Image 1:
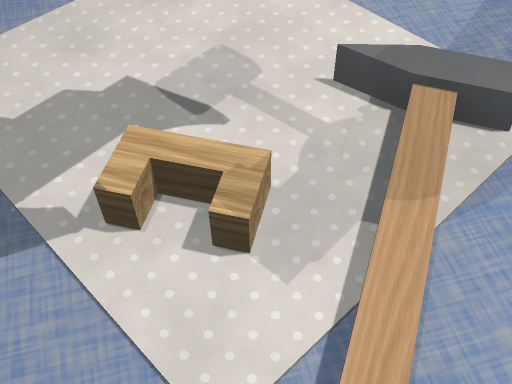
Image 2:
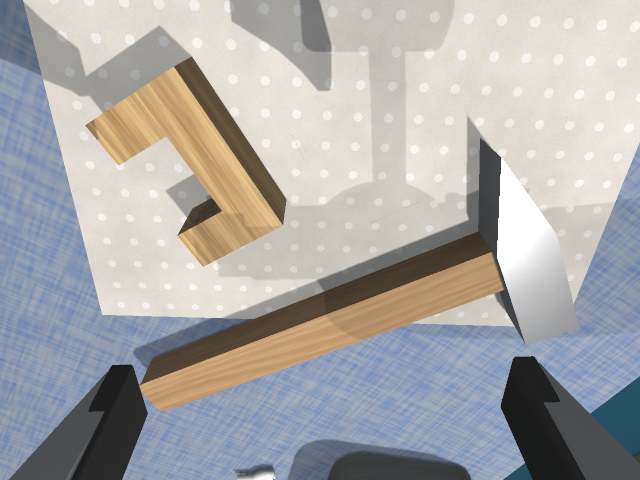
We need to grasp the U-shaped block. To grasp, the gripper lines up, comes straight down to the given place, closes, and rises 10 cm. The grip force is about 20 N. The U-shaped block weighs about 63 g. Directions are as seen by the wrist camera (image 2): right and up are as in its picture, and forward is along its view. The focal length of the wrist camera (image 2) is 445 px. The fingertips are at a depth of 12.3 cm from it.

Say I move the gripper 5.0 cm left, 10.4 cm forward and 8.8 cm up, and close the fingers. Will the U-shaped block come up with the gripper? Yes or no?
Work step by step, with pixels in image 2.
Open fingertips: [125, 148] and [323, 144]
Their height above the table: 1.3 cm
Way in: a finger hits the U-shaped block at [105, 142].
Answer: No

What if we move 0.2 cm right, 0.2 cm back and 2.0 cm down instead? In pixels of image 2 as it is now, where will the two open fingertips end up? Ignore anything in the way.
[144, 464] and [515, 457]

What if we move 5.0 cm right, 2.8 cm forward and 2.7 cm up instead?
[322, 283] and [619, 277]
